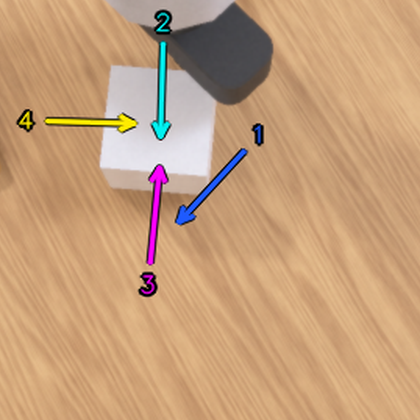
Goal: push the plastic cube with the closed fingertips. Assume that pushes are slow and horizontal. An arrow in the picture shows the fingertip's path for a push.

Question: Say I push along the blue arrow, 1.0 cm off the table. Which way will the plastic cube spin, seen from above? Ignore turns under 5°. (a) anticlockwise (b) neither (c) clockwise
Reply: c
